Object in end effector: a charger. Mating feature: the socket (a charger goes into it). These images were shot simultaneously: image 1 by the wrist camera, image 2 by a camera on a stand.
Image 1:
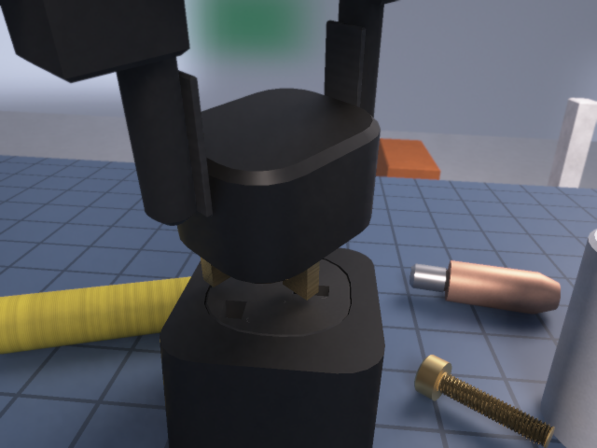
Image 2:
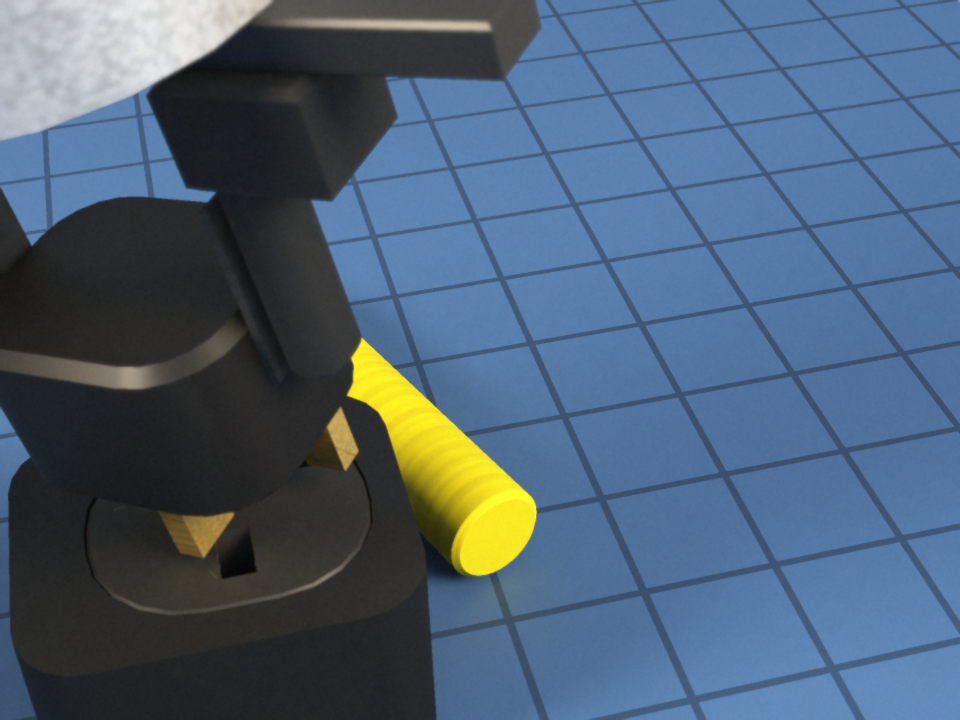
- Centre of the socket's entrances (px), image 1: (280, 287)
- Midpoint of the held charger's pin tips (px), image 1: (278, 275)
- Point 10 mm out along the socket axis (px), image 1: (281, 251)
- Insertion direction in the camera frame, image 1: [-0.04, 0.92, 0.39]
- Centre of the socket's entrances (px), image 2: (228, 515)
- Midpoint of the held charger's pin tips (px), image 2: (236, 496)
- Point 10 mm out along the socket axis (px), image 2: (219, 463)
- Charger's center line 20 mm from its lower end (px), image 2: (186, 393)
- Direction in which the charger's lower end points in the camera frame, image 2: [0.23, 0.74, 0.63]
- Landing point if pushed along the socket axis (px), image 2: (238, 509)
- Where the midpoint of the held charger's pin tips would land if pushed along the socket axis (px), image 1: (278, 284)
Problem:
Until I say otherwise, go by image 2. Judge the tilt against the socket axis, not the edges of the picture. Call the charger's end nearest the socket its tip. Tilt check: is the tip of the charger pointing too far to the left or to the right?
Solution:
right
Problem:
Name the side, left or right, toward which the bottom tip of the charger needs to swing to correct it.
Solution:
left
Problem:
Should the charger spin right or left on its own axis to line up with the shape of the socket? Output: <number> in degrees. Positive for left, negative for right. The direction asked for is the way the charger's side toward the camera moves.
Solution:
-39
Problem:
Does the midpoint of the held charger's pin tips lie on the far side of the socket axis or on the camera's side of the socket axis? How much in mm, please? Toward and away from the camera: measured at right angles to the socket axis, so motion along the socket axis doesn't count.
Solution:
1 mm to the far side
